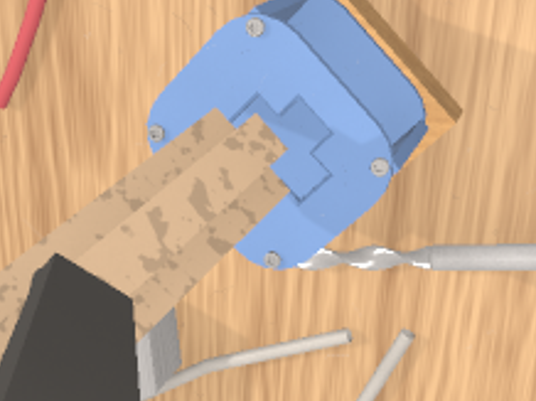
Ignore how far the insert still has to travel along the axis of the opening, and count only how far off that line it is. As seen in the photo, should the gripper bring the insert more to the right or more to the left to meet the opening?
It should bring it more to the right.
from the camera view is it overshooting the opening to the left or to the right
to the left
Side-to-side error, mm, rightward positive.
-4 mm
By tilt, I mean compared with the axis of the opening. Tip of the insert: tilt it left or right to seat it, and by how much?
Left by 10°
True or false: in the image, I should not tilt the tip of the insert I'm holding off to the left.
False
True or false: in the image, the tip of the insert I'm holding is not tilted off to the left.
True
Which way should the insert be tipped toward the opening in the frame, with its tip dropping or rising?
dropping
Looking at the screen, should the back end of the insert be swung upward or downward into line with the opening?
upward
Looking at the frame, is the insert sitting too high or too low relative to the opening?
Too high
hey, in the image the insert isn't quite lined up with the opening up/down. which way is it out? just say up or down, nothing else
up
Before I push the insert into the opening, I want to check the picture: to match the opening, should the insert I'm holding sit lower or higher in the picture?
lower
